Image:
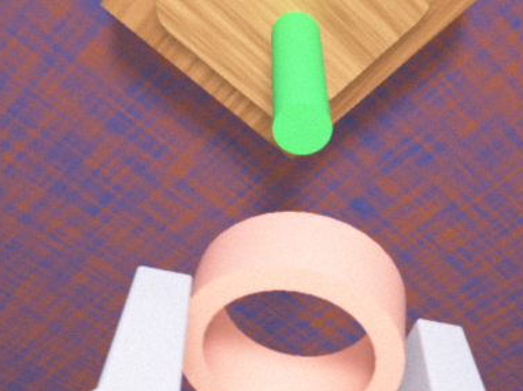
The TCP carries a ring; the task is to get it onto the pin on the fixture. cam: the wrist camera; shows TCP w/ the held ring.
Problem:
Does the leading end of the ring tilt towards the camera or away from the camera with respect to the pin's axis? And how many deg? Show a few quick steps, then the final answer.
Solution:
Leading end at (299,299)
10 mm back along its center line: (291,342)
If it were straight, that would be at (302,346)
The difference has a component of 3.7 px towards the camera
At about 4.57 px/mm, that's 3.7 / 4.57 = 0.8 mm
Its tail end leans asin(0.8 / 10) = 5° that way, so its leading end points away from the camera
=> Away, 5 degrees

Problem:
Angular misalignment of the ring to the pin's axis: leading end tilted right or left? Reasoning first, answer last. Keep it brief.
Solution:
Leading end at (299,299)
10 mm back along its center line: (291,342)
If it were straight, that would be at (302,346)
The difference has a component of 10.3 px left
At about 6.78 px/mm, that's 10.3 / 6.78 = 1.5 mm
Its tail end leans asin(1.5 / 10) = 9° that way, so its leading end points right
=> Right

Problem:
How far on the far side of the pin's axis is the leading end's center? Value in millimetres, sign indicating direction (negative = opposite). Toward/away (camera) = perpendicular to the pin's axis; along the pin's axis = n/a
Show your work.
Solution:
Leading end at (299,299), pin at (302,129)
Gap along the axis ≈ 65.4 mm
Pushed straight on, it lands at (289,93)
Its miss has a component of 36.8 px towards the camera
Scale that way ≈ 3.91 px/mm
Offset = 36.8 / 3.91 = 9.4 mm
=> -9.4

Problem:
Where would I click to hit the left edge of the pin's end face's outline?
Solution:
(272,131)

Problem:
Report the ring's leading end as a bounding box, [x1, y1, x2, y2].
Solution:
[195, 211, 405, 373]

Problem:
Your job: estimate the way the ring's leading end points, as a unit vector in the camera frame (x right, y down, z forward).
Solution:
[0.09, -0.61, 0.79]

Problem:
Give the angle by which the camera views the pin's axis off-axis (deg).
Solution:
32 degrees
